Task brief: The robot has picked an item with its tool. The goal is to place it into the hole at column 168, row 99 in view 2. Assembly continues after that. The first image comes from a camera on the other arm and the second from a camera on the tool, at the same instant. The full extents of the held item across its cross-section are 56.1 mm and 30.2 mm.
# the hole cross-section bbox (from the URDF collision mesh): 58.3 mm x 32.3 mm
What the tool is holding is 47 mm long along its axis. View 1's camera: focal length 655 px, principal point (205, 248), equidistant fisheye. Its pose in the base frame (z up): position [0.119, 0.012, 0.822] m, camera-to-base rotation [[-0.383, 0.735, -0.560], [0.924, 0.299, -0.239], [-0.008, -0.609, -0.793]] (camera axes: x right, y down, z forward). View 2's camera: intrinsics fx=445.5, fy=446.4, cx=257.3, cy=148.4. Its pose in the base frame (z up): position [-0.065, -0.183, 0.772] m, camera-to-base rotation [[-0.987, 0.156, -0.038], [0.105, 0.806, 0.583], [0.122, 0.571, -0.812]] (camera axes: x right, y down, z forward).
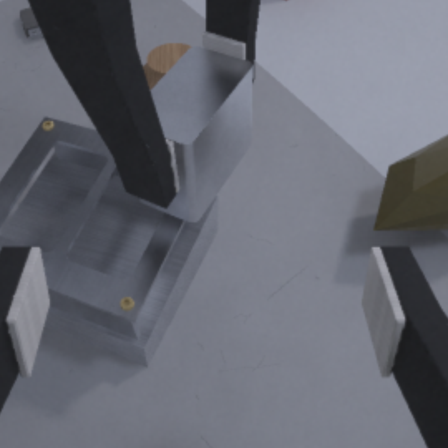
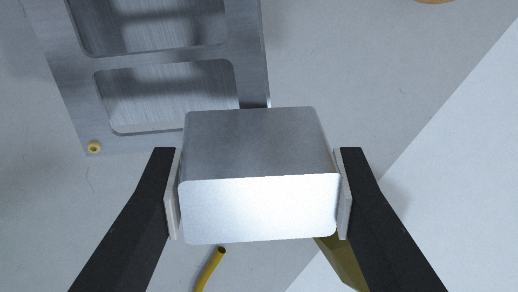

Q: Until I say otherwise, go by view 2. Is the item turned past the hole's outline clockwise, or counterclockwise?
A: clockwise

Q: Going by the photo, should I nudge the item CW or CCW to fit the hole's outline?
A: Nudge it 6° CCW.

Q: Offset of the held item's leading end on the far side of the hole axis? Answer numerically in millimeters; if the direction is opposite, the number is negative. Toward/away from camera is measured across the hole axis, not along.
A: 10.8

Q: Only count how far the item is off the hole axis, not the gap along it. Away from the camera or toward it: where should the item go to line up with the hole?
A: Toward it

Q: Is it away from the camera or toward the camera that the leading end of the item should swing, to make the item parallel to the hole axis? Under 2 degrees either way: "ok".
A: toward

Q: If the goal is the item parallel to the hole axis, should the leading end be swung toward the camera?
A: yes

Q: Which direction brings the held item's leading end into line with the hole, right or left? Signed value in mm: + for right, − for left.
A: -37.4

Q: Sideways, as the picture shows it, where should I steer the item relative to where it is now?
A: Further left

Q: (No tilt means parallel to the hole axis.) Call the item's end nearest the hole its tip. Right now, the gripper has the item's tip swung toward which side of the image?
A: Left

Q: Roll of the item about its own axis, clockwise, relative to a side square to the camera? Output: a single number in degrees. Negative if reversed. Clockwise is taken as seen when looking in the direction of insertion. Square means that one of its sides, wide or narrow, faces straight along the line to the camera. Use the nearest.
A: 6
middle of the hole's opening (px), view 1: (124, 216)
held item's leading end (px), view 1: (196, 169)
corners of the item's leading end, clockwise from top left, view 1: (197, 121), (254, 141), (195, 225), (135, 200)
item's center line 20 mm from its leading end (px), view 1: (194, 138)
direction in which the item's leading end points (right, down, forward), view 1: [0.04, 0.59, 0.81]
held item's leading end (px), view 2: (251, 138)
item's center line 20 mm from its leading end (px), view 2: (255, 165)
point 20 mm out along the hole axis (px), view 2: (160, 125)
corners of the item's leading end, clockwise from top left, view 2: (183, 111), (316, 105), (312, 163), (189, 169)
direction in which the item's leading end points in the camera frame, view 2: [-0.09, -0.56, 0.82]
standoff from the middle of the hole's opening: 2.9 mm
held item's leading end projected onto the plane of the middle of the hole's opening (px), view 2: (251, 134)
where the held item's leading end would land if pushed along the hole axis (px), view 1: (197, 173)
